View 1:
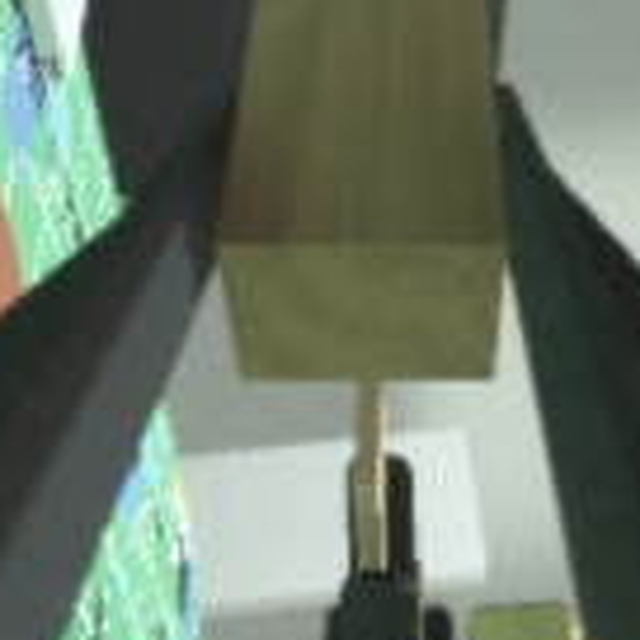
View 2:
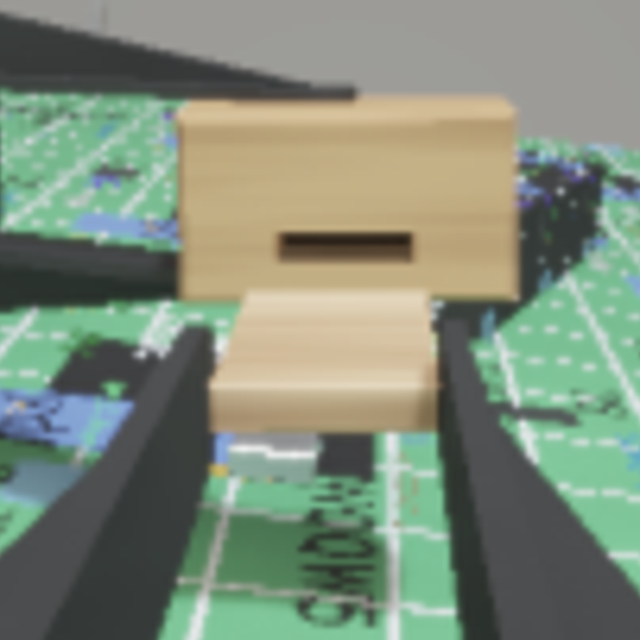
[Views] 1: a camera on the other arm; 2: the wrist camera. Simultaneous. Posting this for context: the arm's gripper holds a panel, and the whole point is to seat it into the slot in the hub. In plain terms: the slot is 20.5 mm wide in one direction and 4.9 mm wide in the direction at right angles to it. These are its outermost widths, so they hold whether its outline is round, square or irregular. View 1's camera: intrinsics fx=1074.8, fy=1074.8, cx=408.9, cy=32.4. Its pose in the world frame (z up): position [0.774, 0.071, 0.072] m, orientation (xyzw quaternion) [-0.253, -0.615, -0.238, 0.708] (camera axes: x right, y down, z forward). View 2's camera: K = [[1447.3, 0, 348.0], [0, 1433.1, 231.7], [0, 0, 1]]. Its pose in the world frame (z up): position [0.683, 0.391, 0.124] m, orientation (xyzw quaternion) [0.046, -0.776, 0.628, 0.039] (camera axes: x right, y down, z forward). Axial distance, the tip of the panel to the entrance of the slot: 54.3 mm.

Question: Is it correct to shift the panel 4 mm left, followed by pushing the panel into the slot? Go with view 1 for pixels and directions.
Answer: Yes. It's already straight, so go ahead.
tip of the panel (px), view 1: (367, 427)
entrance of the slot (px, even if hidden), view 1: (328, 217)
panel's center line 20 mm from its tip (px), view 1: (370, 486)
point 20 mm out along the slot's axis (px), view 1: (335, 307)
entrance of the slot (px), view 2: (344, 248)
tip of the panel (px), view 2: (337, 308)
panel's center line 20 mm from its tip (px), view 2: (331, 357)
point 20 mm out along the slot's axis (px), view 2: (341, 276)
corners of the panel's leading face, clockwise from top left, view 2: (249, 291), (426, 290), (426, 326), (249, 326)
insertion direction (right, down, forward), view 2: [0.02, -0.18, 0.98]
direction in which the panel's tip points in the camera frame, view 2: [0.02, -0.19, 0.98]
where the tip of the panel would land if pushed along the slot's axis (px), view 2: (347, 223)
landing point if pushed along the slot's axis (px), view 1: (357, 214)
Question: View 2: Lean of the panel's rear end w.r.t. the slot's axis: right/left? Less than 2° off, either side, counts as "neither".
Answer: neither
